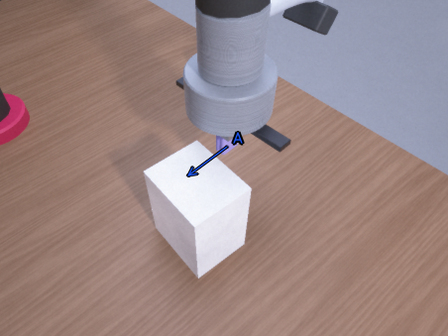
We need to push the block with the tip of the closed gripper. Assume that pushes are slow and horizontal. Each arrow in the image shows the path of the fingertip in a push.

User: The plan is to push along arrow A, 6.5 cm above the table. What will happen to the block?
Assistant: It slides, and turns counterclockwise by about 25° (seen from above).
